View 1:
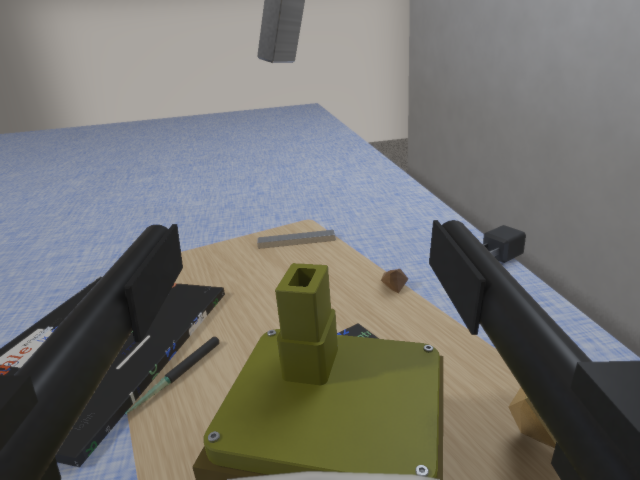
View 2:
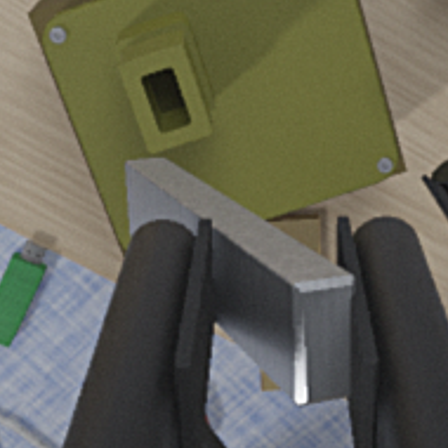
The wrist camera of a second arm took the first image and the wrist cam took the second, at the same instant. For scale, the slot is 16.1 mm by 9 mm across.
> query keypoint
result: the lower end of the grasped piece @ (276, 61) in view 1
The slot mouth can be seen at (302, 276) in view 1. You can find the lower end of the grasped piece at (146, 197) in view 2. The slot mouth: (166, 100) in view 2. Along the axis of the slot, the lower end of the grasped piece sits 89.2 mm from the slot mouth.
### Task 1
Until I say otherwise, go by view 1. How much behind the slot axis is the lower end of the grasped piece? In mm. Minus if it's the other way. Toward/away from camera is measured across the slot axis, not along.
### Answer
+3.3
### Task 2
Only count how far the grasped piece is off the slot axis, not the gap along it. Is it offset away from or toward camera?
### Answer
Away
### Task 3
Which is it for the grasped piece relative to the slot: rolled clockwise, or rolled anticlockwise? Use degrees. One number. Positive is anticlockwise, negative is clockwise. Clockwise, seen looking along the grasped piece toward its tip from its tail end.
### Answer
-16.4
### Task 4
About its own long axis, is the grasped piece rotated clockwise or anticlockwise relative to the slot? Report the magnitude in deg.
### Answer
Clockwise, 16.4 degrees
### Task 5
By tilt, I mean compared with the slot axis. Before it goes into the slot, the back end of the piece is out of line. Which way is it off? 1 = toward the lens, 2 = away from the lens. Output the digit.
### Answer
1
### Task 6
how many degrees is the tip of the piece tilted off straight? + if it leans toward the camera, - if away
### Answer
-4.8°
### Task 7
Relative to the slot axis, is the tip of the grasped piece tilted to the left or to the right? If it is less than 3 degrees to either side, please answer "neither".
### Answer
Left
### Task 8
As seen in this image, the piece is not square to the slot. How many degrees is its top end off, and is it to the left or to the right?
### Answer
15.2 degrees, to the right
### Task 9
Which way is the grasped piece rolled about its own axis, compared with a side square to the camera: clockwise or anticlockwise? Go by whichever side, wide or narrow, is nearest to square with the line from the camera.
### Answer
Clockwise
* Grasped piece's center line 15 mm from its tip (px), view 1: (282, 16)
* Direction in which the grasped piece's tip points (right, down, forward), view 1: [-0.20, 0.86, 0.47]
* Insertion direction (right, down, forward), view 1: [0.07, 0.90, 0.42]
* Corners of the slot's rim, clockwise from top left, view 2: (139, 76), (172, 65), (193, 124), (160, 134)
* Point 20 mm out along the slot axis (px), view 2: (166, 118)
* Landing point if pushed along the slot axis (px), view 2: (152, 94)
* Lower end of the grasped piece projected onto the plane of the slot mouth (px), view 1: (298, 273)
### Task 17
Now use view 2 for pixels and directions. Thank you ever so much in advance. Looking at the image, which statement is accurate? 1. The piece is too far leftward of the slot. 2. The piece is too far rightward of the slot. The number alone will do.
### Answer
1
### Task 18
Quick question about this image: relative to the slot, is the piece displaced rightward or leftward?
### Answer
It's displaced leftward.
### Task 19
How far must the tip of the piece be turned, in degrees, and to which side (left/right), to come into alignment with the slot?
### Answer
15.0 degrees, right
